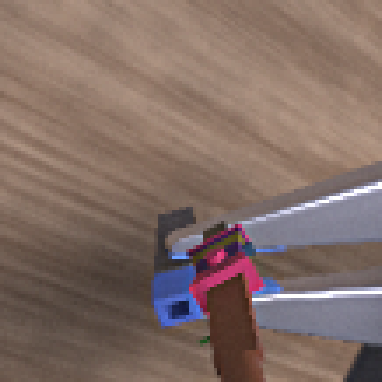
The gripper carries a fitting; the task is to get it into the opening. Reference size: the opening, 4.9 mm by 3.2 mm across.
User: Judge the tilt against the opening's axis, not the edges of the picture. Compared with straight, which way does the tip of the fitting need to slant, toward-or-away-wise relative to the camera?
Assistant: Toward the camera

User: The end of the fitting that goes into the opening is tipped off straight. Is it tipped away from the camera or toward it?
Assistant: away

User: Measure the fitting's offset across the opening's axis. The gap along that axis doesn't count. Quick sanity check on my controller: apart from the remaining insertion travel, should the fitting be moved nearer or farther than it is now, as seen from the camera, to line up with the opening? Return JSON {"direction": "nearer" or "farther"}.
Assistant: {"direction": "farther"}

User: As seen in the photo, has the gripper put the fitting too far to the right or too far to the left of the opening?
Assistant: It has put it too far to the right.

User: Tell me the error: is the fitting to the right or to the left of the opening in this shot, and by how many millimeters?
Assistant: To the right, 7 millimeters

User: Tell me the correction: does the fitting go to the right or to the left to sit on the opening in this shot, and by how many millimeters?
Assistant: To the left, 7 millimeters

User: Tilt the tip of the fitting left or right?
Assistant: Right

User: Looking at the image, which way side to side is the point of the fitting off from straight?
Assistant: Left
